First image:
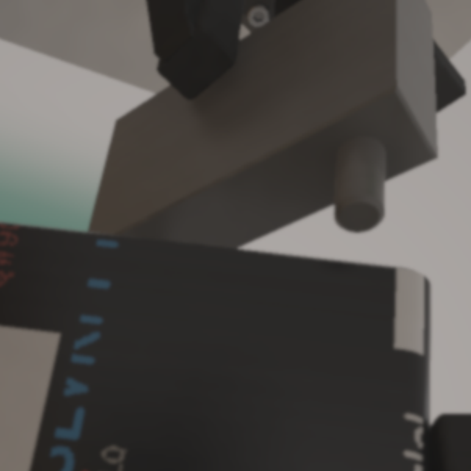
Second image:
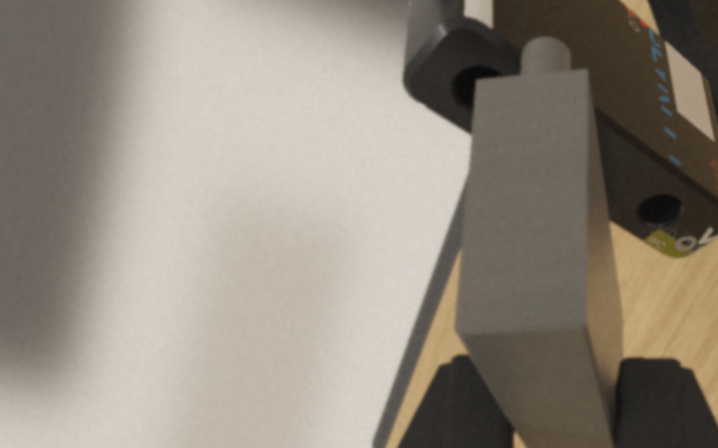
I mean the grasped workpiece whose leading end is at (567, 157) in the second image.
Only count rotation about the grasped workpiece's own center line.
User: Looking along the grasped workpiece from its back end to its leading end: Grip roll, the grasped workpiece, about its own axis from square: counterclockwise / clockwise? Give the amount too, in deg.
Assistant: Counterclockwise, 8.8 degrees
